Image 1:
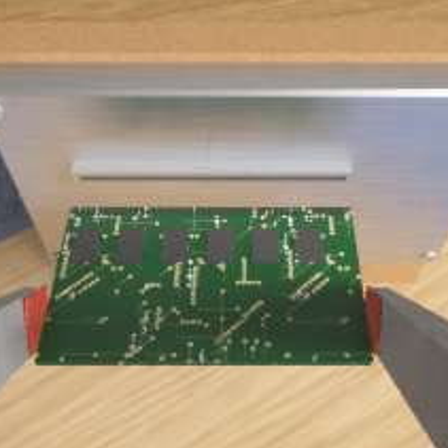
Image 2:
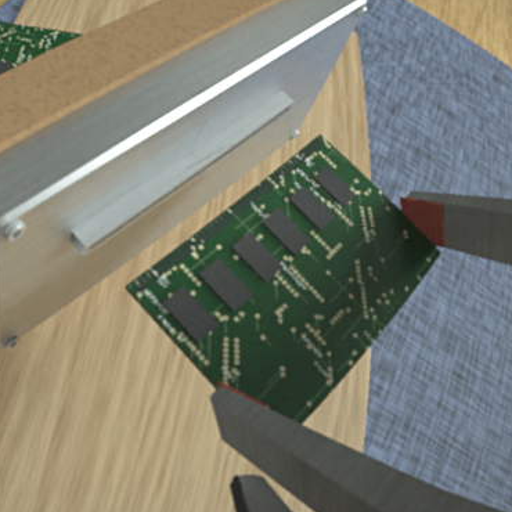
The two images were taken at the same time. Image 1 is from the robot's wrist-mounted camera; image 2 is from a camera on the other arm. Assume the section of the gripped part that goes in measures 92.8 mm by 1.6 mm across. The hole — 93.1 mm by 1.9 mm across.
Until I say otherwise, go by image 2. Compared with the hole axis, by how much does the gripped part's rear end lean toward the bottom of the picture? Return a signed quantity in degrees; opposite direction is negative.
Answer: 0.0
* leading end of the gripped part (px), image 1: (210, 208)
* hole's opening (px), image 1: (212, 178)
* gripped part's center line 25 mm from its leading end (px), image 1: (208, 267)
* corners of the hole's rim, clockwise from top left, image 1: (83, 175), (340, 175), (340, 180), (84, 180)
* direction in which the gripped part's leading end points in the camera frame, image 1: [0.00, -0.84, 0.54]
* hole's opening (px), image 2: (204, 168)
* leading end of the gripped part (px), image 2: (237, 200)
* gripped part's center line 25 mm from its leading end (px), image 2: (296, 259)
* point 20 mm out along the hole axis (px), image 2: (250, 213)
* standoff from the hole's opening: 14.4 mm
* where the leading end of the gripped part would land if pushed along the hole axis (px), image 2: (204, 168)
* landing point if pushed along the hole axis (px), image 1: (212, 178)

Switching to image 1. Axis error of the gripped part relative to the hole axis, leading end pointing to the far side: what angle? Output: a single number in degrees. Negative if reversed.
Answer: 0.0

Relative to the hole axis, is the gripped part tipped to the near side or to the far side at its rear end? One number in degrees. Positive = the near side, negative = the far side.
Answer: 0.0
